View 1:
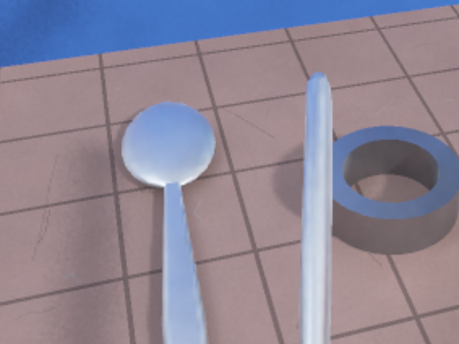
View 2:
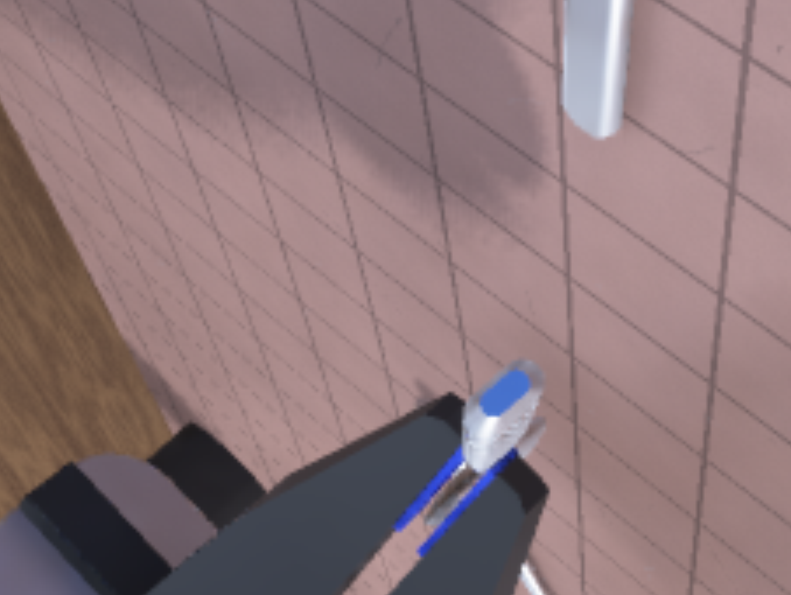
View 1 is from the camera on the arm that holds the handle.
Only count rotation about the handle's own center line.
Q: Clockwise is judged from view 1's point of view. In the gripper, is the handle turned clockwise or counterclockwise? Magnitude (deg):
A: Counterclockwise, 4°
